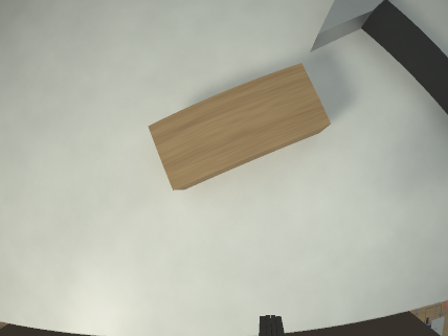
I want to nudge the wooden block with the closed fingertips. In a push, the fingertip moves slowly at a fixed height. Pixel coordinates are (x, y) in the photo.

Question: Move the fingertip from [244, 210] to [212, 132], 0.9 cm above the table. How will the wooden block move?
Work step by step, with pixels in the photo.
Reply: In the photo, it goes mostly up.
The center of mass is at [239, 127].
The push's line passes left of the center of mass.
Pushing up, left of the center of mass, turns it clockwise.
Answer: It slides, and turns clockwise by about 30° (seen from above).
